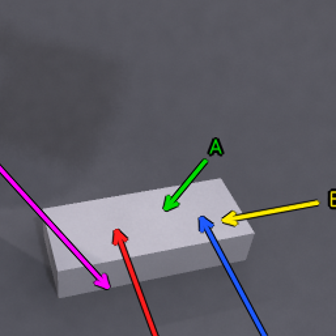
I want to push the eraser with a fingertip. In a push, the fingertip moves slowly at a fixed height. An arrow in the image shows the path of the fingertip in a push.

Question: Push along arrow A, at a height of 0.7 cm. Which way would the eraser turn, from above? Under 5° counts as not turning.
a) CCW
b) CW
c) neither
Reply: b
